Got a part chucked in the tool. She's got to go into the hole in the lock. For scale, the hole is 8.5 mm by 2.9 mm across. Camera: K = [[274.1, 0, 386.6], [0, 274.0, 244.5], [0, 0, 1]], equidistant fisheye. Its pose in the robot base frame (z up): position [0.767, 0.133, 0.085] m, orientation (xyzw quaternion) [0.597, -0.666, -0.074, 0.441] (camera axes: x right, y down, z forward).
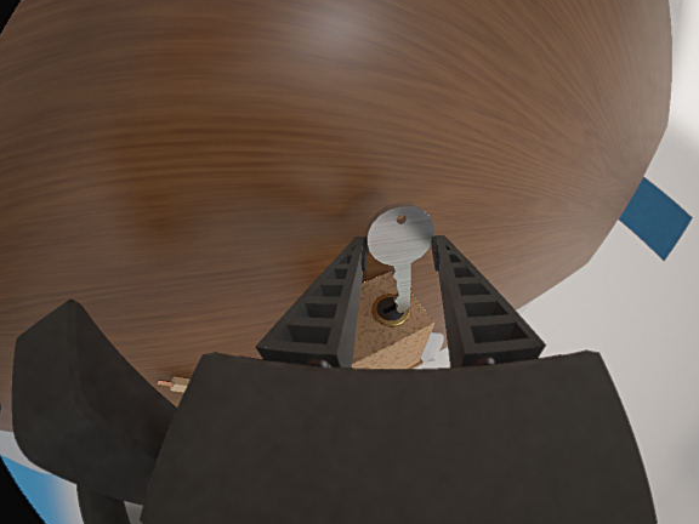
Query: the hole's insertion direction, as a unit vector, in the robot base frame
[-1.00, -0.06, 0.00]
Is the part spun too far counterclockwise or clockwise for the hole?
Clockwise
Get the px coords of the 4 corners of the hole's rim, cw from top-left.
(381, 310), (396, 303), (399, 307), (384, 314)
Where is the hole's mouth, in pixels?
(390, 308)
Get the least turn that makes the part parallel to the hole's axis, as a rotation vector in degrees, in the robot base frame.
[1, -12, 1]
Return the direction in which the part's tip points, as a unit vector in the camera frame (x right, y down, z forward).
[0.04, 0.83, 0.56]
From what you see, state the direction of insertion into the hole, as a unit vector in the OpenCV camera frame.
[-0.05, 0.71, 0.70]
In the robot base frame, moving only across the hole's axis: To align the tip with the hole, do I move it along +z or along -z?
-z
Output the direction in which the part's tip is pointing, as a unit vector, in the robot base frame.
[-0.98, -0.04, 0.20]
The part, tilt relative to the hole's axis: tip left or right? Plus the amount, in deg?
Right, 6.2°
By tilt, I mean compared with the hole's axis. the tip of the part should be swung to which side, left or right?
left
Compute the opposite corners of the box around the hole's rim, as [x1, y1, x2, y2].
[381, 303, 399, 314]
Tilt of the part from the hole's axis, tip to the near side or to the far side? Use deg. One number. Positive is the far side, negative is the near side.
-9.9
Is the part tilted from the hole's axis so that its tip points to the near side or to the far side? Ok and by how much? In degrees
Near side, 9.9°
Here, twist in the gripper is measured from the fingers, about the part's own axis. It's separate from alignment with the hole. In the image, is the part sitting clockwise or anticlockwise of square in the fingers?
anticlockwise
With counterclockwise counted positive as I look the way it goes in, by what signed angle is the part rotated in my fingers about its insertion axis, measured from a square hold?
13.8°
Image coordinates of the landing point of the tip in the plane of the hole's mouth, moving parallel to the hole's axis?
(401, 311)
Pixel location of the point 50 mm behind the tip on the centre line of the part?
(400, 222)
